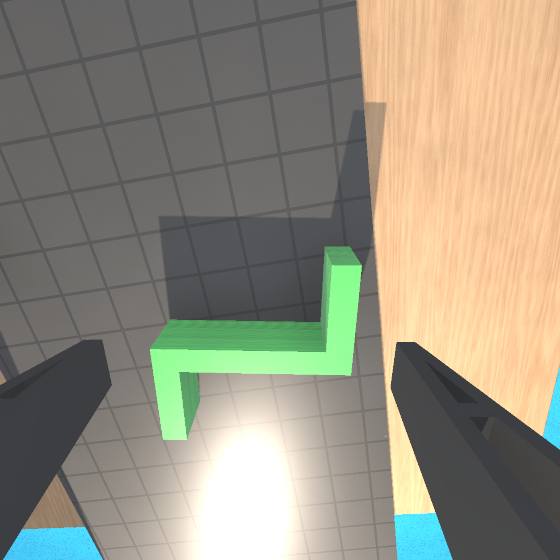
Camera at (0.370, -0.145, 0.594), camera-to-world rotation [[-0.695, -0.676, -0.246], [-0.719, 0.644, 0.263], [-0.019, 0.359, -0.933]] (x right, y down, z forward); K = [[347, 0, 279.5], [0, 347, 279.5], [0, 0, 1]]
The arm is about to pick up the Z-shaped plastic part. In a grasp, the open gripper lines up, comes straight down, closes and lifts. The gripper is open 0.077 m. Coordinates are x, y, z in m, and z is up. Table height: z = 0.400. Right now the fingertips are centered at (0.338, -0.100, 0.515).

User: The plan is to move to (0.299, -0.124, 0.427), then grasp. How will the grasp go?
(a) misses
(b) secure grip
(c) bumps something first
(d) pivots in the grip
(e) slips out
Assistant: b

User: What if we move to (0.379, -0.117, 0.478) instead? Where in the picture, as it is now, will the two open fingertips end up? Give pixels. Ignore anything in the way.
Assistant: (89, 190) and (323, 190)

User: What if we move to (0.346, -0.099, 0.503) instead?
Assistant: (101, 324) and (359, 325)

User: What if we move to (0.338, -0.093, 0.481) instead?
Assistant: (139, 320) and (349, 321)

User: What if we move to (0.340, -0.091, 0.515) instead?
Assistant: (81, 377) and (361, 379)

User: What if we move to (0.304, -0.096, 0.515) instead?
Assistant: (189, 440) and (450, 444)

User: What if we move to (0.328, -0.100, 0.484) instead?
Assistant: (170, 330) and (385, 331)

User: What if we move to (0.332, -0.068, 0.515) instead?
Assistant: (60, 436) and (318, 439)
